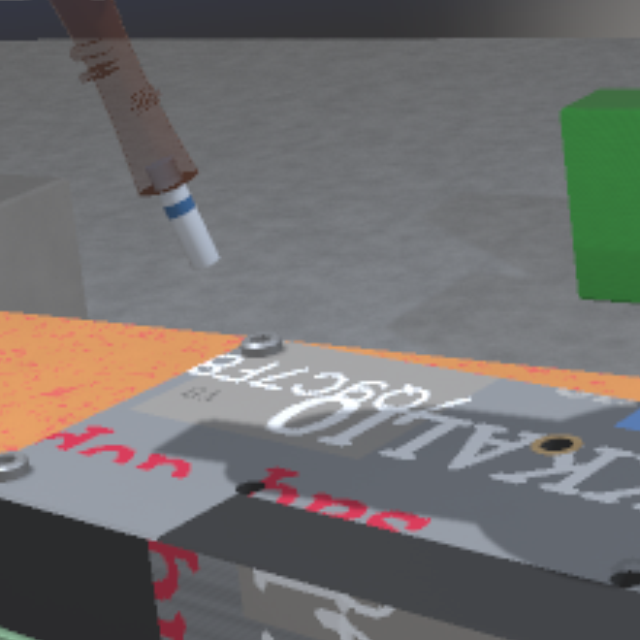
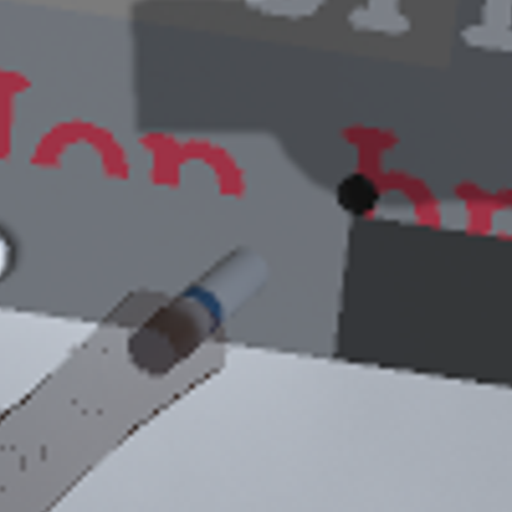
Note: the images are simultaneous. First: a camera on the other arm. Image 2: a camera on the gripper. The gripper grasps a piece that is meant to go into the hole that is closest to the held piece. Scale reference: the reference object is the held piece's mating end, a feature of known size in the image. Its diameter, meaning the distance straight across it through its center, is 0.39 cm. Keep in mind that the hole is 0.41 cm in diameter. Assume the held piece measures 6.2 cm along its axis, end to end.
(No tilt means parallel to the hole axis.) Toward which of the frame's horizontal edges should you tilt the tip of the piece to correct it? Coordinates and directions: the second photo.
Toward the bottom edge

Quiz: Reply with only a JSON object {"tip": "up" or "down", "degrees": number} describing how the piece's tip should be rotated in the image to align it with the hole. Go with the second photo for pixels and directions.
{"tip": "down", "degrees": 10.6}

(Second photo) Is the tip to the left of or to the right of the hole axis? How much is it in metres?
0.003 m left

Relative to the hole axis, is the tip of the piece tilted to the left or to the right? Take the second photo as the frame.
right

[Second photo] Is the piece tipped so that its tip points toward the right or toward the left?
Its tip points toward the right.

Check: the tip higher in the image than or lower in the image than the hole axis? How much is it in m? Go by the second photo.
0.000 m

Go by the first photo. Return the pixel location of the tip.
(206, 263)

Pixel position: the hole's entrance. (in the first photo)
(250, 487)

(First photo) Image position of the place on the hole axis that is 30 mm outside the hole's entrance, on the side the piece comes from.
(221, 266)

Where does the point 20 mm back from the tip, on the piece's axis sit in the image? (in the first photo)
(141, 125)

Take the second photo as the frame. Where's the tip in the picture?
(247, 269)

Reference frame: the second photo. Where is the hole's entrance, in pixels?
(357, 195)

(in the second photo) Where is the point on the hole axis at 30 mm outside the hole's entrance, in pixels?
(280, 270)

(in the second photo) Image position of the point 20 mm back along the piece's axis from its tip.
(111, 386)

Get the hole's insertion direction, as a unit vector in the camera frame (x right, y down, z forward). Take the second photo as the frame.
[0.02, -0.18, 0.98]

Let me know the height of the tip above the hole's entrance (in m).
0.030

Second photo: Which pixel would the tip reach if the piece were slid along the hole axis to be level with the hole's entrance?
(331, 193)

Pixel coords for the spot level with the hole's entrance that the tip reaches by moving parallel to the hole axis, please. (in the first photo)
(234, 485)

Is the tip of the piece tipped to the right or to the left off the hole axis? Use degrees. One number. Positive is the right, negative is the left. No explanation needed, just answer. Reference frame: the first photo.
+17.1

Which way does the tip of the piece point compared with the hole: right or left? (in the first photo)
Right
